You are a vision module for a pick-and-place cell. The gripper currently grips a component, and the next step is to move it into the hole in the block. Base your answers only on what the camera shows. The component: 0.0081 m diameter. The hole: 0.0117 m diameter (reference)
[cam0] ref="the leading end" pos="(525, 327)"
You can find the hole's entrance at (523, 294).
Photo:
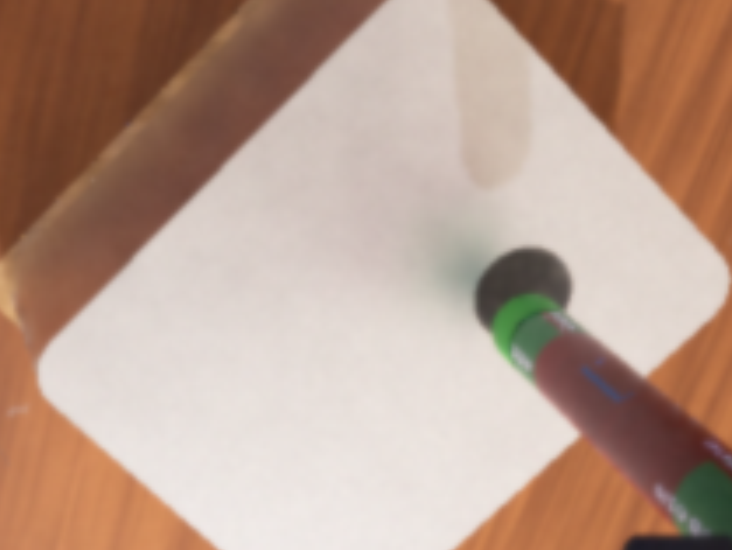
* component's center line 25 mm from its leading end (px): (591, 386)
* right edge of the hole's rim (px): (571, 293)
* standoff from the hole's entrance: 6.7 mm
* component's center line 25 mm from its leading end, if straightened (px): (609, 409)
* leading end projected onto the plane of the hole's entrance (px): (505, 307)
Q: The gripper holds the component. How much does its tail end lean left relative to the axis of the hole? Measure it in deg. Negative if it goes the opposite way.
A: 5
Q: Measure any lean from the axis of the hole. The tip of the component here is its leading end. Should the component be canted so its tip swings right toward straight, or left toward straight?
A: Left
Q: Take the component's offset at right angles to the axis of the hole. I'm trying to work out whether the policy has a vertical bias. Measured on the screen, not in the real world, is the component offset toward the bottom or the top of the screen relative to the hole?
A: Bottom
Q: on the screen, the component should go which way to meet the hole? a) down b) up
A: b
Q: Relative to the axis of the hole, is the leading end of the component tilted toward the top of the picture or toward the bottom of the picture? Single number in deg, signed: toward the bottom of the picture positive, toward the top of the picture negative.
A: 6
